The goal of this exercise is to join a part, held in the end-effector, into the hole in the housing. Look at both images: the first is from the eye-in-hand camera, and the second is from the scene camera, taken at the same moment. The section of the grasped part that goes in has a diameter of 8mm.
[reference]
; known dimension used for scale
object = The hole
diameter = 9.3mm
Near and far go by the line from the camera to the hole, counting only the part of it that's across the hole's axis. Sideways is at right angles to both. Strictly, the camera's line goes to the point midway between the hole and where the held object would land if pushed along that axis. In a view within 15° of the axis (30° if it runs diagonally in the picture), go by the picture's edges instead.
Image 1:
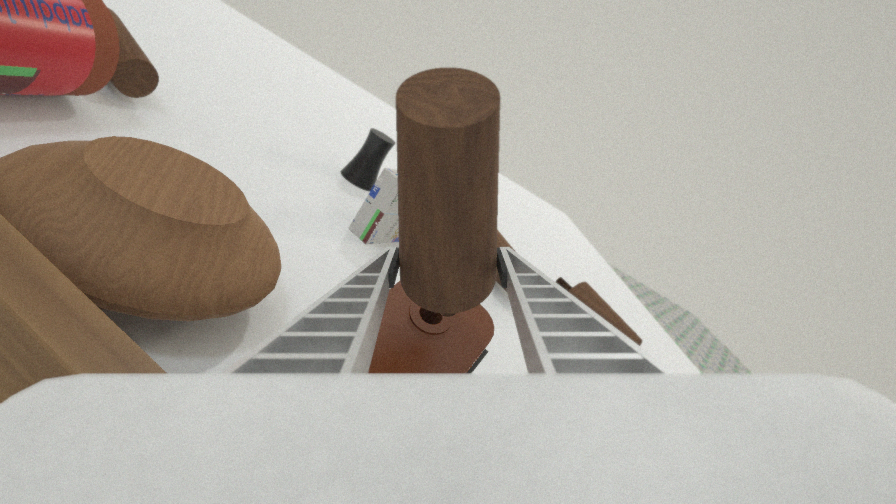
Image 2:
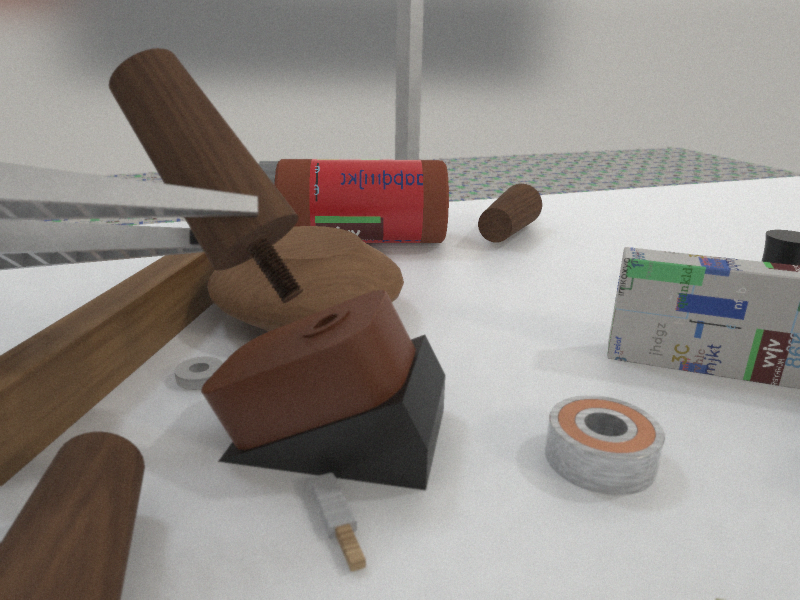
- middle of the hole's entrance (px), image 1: (431,313)
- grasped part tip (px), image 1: (448,308)
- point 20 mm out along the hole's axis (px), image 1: (448,282)
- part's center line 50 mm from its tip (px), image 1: (448,210)
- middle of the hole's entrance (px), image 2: (324,321)
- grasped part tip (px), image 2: (293,296)
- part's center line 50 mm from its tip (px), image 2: (207,168)
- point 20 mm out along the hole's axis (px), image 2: (296,268)
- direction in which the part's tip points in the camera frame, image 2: [0.56, 0.83, -0.03]
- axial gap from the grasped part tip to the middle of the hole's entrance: 13 mm
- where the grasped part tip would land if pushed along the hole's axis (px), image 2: (312,330)
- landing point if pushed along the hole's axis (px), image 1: (436,326)

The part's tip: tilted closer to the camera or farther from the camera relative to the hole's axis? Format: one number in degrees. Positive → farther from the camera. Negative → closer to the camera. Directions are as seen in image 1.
10.1

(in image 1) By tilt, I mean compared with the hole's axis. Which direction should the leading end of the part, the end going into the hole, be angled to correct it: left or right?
left

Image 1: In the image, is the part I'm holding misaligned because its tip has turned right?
Yes

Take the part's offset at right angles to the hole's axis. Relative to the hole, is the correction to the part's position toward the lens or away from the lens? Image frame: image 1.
Away from the lens

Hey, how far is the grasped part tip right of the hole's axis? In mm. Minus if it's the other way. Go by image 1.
4

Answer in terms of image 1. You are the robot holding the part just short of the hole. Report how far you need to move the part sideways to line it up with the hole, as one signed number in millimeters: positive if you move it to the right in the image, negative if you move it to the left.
-4 mm

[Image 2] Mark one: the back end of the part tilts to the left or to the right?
left

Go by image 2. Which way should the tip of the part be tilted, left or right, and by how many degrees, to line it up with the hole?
Left, 5.0 degrees
